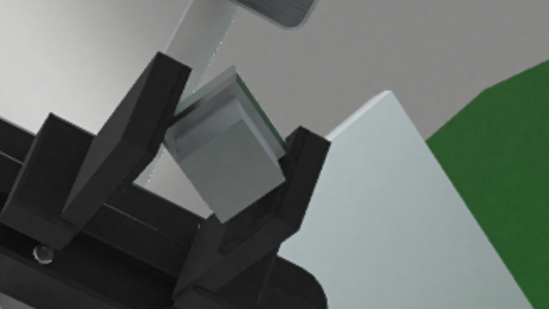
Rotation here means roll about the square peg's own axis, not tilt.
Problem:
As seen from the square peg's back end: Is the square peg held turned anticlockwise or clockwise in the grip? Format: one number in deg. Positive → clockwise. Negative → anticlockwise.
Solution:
-26.8
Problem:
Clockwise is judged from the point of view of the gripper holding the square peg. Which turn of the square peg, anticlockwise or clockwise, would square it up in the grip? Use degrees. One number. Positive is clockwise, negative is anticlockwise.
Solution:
+26.8
